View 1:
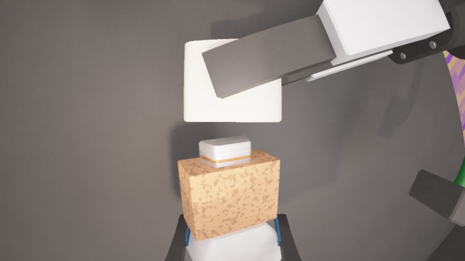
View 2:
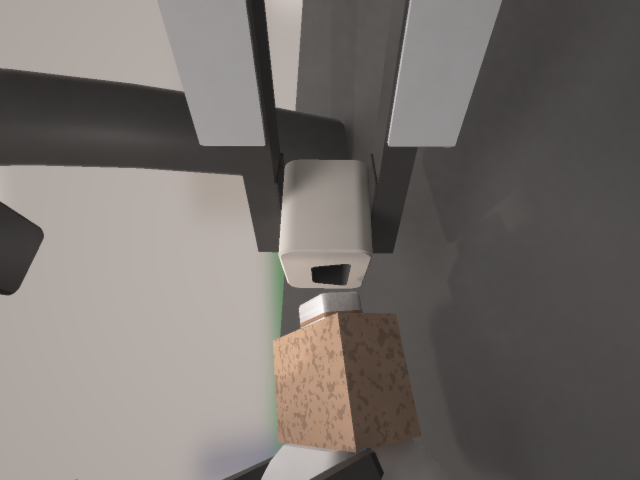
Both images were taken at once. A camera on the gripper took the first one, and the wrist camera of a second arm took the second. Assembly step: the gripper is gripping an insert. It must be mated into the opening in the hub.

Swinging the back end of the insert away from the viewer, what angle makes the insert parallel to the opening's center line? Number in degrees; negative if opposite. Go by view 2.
0
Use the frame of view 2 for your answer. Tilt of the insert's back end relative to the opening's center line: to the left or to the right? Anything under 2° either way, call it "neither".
Right
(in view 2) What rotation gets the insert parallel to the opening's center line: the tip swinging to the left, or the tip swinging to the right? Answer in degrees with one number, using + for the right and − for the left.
7
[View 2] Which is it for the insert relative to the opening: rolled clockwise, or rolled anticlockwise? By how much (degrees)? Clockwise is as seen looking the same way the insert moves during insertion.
32° clockwise
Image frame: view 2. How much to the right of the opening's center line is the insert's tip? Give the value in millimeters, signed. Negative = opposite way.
-2.1
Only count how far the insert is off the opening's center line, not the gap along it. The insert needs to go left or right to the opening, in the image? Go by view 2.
Right
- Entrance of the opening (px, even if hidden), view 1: [228, 120]
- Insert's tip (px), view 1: [227, 140]
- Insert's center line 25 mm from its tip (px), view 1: [228, 182]
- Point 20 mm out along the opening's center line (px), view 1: [228, 156]
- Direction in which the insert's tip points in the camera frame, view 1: [-0.02, -0.98, -0.21]
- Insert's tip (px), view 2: [325, 300]
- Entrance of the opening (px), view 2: [330, 275]
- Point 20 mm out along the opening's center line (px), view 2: [330, 322]
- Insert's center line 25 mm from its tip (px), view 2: [332, 364]
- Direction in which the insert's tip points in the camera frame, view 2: [-0.11, -0.91, 0.41]
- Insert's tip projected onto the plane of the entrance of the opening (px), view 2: [325, 275]
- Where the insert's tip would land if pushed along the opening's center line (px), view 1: [227, 120]
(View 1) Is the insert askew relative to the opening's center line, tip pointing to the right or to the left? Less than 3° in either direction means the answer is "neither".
neither
